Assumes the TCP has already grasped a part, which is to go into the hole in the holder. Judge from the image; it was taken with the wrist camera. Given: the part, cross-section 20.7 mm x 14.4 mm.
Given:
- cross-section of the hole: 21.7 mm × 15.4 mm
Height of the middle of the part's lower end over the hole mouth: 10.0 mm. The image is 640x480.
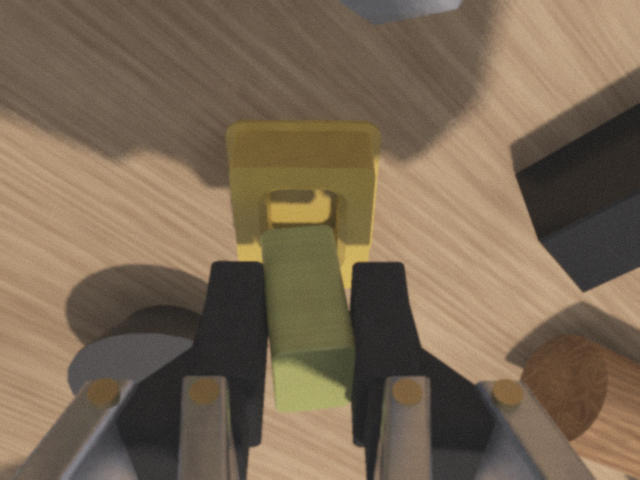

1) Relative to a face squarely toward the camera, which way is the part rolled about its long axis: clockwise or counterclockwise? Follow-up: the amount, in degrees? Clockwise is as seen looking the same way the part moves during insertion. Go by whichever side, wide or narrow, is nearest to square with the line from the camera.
5° clockwise
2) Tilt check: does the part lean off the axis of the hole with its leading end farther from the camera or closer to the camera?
closer
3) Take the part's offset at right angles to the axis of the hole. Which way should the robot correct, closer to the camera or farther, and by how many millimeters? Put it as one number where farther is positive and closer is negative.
+1.6 mm
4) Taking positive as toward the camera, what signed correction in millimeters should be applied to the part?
-1.6 mm
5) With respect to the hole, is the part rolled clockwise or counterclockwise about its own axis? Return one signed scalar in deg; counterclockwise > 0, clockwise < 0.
0
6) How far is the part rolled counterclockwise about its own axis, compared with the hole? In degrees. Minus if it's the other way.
0
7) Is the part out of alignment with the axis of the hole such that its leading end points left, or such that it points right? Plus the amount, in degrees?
7° left
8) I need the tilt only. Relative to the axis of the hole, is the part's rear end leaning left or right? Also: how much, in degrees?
7° right
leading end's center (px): (297,260)
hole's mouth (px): (303,233)
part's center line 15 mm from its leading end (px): (305,320)
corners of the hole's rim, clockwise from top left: (265,194), (339,195), (337,267), (269,267)
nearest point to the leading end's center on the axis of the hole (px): (302,266)
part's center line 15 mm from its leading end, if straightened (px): (295,317)
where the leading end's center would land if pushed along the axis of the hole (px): (298,227)
